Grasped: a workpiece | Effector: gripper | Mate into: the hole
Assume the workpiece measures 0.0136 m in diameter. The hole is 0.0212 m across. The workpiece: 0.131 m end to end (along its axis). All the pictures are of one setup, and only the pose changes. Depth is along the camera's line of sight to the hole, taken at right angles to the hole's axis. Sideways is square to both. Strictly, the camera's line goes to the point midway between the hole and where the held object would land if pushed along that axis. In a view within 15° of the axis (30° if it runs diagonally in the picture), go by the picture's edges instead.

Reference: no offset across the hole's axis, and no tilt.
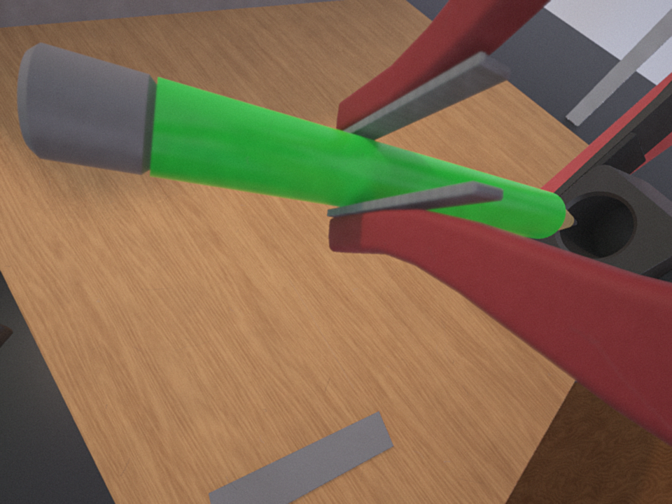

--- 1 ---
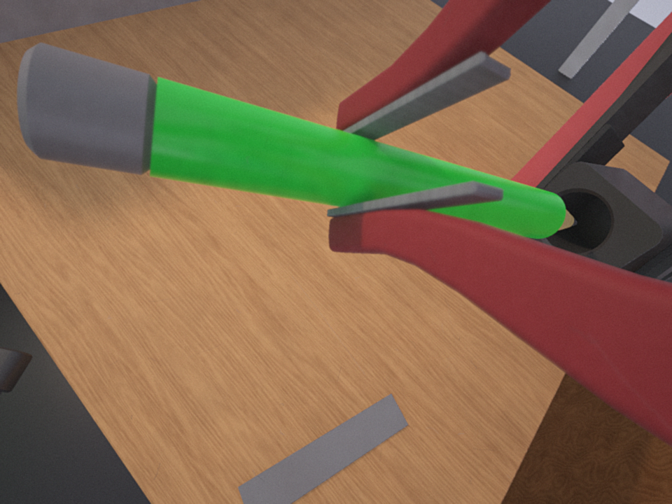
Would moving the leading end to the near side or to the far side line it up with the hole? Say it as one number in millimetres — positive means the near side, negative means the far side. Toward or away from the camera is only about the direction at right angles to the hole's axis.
-5.0
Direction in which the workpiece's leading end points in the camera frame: [0.86, 0.07, 0.50]

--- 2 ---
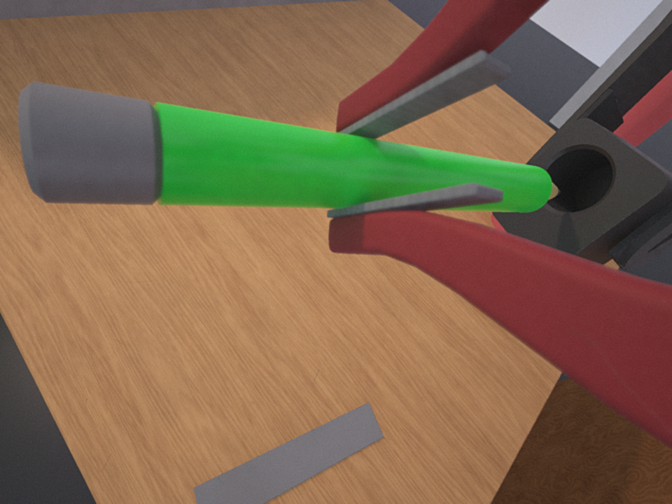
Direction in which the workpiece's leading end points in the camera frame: [0.83, -0.05, 0.55]

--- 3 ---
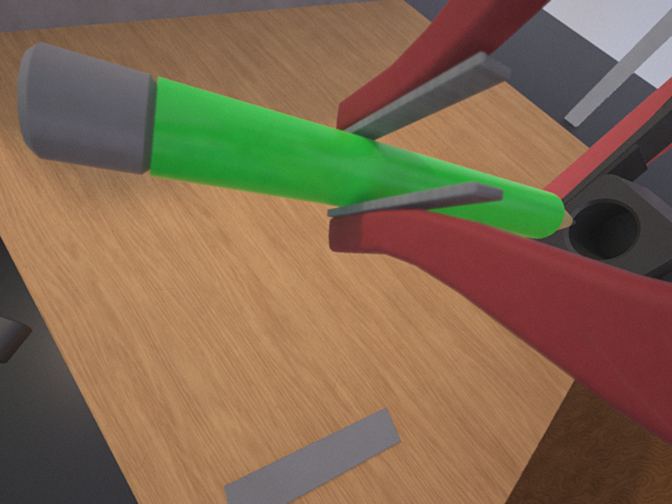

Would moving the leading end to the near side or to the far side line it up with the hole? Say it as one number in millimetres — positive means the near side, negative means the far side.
-3.0
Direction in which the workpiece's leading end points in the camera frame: [0.86, 0.07, 0.50]

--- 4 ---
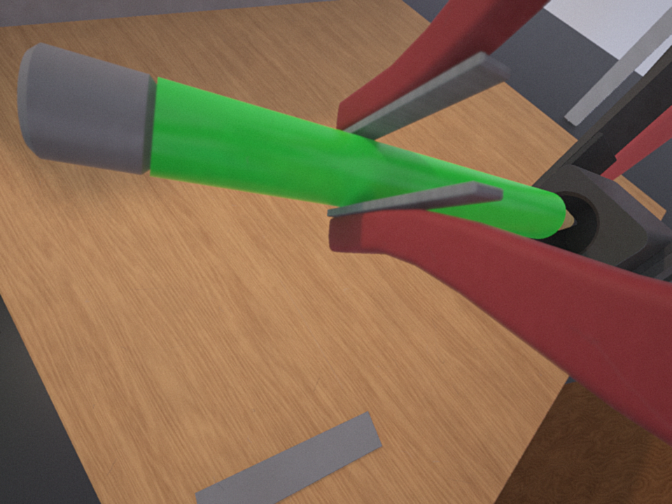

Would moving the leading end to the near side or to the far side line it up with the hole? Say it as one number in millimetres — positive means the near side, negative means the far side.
-5.3
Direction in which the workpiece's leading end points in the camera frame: [0.86, 0.07, 0.50]
